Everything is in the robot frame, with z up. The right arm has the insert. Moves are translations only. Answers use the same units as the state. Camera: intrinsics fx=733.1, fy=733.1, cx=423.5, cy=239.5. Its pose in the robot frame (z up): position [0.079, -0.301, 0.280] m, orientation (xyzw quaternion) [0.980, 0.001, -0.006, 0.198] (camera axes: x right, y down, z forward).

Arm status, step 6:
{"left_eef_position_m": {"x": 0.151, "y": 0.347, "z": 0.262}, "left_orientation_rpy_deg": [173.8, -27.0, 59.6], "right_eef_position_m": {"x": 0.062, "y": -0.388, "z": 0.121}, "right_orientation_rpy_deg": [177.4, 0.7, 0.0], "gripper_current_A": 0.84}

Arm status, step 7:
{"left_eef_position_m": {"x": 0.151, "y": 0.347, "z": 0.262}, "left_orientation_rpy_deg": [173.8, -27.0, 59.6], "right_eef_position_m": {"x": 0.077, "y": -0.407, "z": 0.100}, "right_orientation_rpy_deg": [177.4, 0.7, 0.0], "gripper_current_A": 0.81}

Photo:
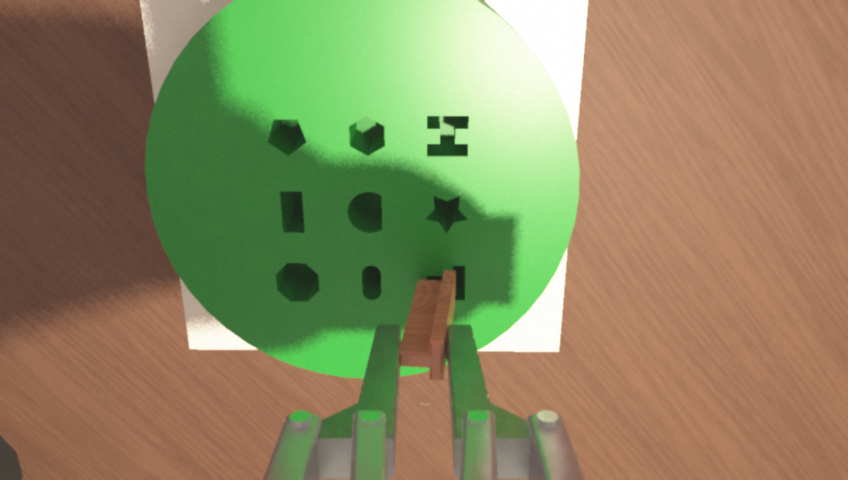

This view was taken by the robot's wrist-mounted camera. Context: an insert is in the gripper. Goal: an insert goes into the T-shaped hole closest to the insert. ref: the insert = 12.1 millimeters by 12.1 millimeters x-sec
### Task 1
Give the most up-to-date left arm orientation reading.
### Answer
[173.8, -27.0, 59.6]

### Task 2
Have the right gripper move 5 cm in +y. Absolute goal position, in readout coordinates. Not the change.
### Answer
{"x": 0.077, "y": -0.357, "z": 0.100}

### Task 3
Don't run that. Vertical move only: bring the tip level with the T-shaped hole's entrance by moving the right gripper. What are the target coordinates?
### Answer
{"x": 0.077, "y": -0.407, "z": 0.098}

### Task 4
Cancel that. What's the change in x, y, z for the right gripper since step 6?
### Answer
{"x": 0.015, "y": -0.019, "z": -0.021}
